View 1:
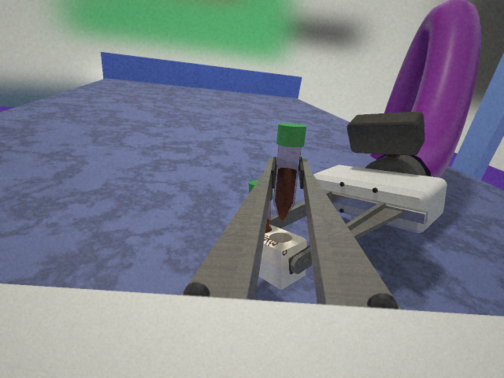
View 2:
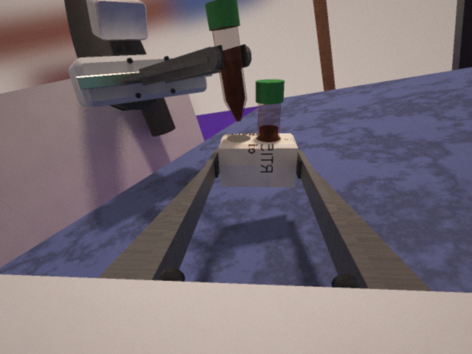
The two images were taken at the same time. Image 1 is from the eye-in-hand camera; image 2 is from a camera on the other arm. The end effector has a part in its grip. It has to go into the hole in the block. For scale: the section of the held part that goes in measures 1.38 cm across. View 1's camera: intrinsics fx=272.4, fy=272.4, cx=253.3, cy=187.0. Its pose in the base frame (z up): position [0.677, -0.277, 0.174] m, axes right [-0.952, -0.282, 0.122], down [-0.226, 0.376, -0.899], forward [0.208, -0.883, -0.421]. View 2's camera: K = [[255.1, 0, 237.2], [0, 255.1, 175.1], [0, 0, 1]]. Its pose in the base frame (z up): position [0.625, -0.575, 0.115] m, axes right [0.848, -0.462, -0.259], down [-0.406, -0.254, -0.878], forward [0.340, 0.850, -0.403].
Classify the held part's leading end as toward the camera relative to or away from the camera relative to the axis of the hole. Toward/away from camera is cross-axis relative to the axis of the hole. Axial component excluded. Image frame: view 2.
toward

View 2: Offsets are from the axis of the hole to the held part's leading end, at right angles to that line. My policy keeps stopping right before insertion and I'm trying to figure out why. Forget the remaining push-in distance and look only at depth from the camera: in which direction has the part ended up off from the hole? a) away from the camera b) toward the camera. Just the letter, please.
b

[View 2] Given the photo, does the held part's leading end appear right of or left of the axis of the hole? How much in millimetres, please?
right, 0.3 mm

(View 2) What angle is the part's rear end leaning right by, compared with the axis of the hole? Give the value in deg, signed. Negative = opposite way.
-6.9

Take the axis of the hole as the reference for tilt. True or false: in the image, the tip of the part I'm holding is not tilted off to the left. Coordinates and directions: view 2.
True
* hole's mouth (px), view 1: (280, 237)
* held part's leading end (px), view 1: (281, 220)
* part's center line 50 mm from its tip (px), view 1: (290, 144)
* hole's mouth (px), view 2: (238, 138)
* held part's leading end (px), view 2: (238, 120)
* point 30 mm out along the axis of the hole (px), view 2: (237, 89)
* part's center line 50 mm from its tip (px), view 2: (224, 28)
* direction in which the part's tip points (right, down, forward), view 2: [0.15, 0.88, 0.44]
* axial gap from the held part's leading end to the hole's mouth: 11.7 mm
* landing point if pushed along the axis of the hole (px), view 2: (239, 139)
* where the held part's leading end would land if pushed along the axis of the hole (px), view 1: (281, 236)

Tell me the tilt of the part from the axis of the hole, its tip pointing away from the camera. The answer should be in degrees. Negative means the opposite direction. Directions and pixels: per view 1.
4.6

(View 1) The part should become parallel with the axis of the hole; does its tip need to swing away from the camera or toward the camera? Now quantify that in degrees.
toward, 4.6°
